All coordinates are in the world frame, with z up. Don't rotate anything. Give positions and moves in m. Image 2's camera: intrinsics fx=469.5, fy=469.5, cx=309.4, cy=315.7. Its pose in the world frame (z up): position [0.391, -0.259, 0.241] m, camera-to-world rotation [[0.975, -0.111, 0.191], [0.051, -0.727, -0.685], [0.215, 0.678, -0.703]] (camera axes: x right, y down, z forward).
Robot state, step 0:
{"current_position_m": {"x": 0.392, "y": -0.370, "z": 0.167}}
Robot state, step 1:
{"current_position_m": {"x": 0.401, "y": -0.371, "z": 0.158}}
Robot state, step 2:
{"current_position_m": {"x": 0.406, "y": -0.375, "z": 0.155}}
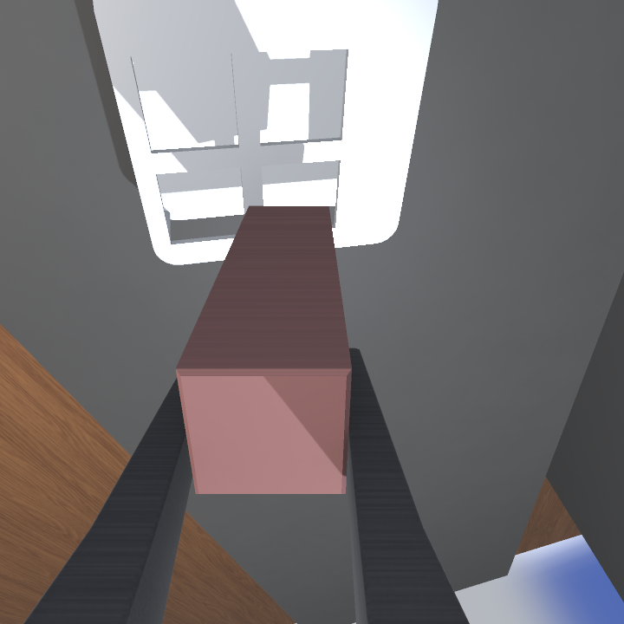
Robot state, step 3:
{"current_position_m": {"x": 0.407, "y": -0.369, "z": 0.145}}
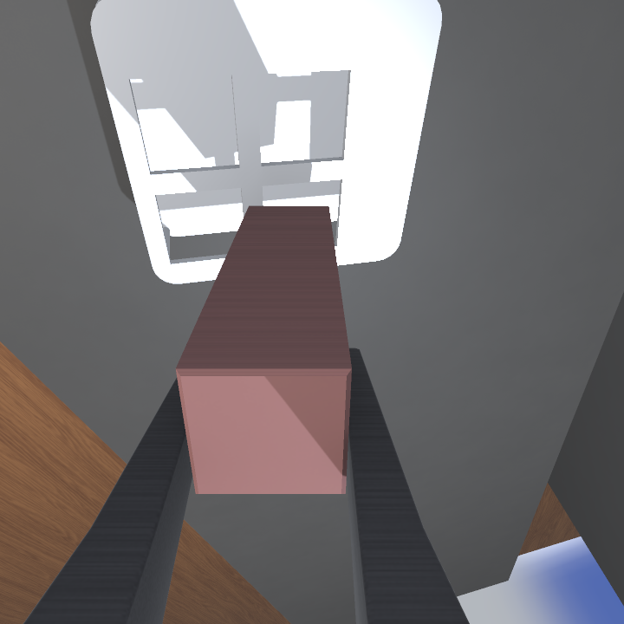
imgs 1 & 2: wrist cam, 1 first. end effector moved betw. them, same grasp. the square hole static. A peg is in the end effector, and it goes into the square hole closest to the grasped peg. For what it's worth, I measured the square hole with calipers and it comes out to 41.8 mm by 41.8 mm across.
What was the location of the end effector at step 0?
{"x": 0.392, "y": -0.370, "z": 0.167}
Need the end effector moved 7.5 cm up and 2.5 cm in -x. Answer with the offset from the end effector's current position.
{"x": -0.025, "y": 0.000, "z": 0.075}
